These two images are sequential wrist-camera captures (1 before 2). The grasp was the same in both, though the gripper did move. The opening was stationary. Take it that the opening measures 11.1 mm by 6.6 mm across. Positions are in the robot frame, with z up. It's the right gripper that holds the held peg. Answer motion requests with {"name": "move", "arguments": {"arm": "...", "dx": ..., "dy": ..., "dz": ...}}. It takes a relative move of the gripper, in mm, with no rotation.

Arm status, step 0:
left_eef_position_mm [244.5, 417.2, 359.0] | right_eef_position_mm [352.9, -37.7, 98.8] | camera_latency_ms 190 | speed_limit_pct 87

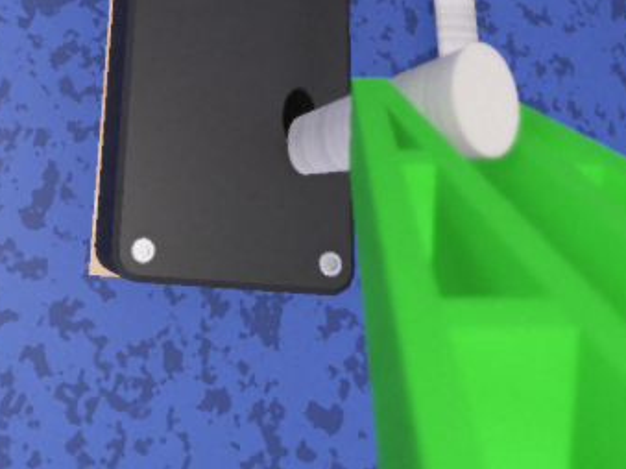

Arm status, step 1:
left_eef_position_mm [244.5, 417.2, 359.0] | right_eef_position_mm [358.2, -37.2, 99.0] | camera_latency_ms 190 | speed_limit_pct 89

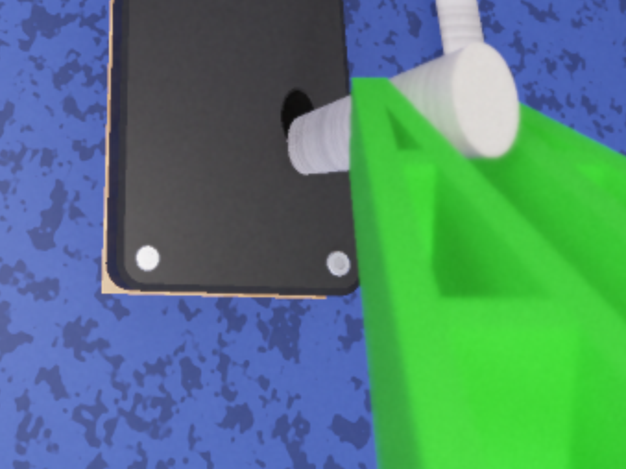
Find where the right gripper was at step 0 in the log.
[352.9, -37.7, 98.8]
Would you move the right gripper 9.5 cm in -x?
{"name": "move", "arguments": {"arm": "right", "dx": -95.0, "dy": 0.0, "dz": 0.0}}
